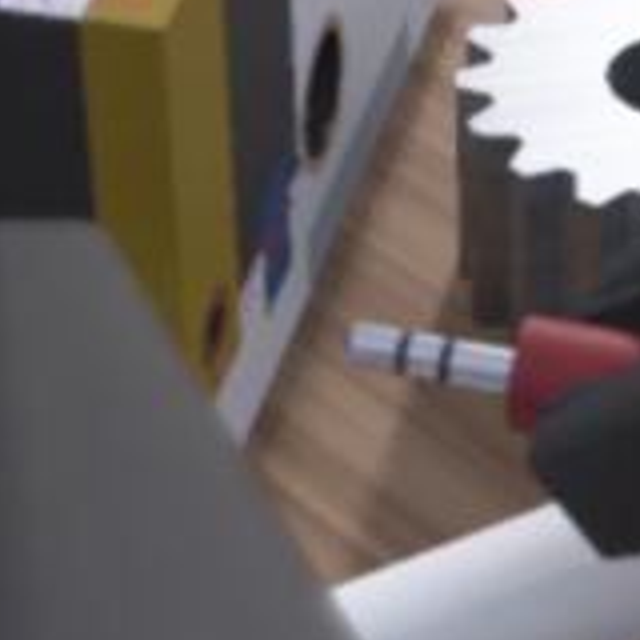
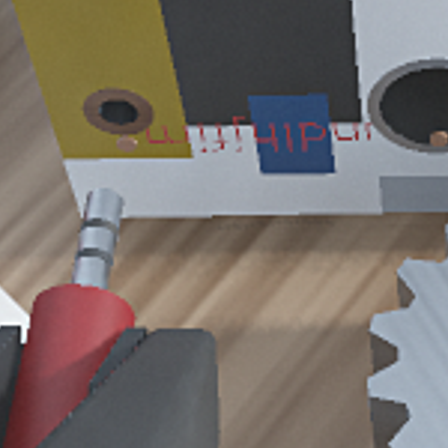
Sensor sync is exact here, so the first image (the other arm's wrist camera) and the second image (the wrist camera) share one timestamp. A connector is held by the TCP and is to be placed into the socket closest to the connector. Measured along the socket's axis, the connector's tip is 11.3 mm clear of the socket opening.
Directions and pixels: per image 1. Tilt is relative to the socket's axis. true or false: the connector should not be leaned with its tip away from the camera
true

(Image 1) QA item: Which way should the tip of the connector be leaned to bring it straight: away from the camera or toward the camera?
The tip should be leaned 2° toward the camera.

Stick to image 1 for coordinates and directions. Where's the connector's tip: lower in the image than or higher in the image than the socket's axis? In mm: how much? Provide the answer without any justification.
higher, 0.4 mm
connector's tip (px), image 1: [349, 342]
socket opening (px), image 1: [214, 325]
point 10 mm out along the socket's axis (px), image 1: [334, 345]
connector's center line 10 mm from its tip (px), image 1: [471, 365]
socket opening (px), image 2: [118, 112]
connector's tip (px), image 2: [106, 195]
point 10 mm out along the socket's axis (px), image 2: [108, 188]
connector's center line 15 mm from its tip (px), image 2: [82, 322]
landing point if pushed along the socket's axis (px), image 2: [118, 108]
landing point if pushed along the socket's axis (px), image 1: [214, 320]
